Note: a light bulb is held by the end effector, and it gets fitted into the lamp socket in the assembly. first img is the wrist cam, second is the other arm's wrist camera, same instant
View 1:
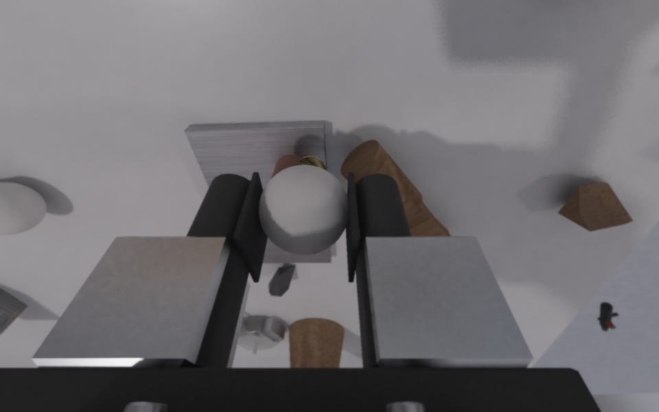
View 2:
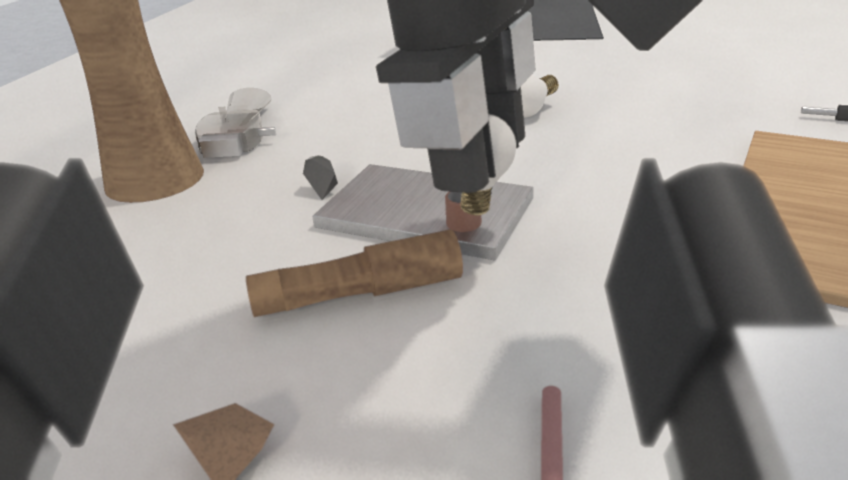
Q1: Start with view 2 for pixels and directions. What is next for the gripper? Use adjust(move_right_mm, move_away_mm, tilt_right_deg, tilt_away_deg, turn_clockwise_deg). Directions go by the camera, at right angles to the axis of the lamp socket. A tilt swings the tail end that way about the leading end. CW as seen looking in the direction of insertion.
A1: adjust(-4.7, 12.2, -7, 4, 0)
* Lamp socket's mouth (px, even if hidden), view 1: (288, 187)
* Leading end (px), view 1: (310, 169)
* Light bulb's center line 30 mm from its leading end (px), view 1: (303, 216)
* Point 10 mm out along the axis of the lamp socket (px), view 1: (284, 203)
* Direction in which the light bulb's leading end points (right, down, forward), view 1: [0.00, -0.54, 0.84]
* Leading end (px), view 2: (474, 207)
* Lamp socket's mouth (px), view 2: (463, 195)
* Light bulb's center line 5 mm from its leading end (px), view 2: (476, 197)
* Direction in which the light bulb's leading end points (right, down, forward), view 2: [-0.06, 0.80, 0.60]
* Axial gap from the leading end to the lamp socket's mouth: 0.9 mm
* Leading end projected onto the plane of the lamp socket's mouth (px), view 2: (474, 209)
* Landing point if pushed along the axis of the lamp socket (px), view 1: (310, 168)
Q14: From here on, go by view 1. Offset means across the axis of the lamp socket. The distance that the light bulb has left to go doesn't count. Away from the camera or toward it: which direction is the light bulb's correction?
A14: Away from the camera.
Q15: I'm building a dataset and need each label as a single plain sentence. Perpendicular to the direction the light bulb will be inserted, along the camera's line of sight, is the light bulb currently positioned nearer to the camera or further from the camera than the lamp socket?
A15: It is positioned nearer to the camera.
